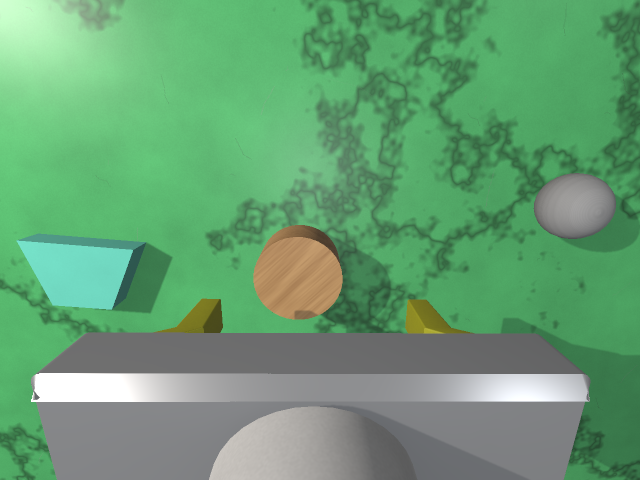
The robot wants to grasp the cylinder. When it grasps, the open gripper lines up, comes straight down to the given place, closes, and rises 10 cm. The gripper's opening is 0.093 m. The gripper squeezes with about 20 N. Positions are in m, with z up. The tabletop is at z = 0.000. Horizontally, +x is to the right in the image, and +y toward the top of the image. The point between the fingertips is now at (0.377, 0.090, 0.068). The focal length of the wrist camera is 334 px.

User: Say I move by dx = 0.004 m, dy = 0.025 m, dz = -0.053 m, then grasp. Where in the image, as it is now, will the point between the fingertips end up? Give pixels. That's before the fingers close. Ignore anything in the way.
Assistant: (320, 237)

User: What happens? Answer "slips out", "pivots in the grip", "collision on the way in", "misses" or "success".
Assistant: slips out
